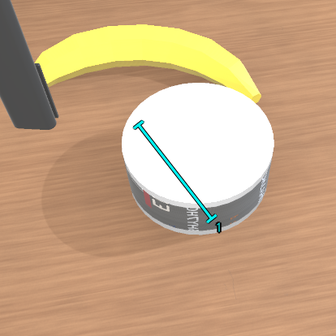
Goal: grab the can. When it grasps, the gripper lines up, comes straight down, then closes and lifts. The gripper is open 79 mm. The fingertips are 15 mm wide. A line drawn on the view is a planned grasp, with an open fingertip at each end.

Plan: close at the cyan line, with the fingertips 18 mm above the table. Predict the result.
A finger hits the can on the way in.
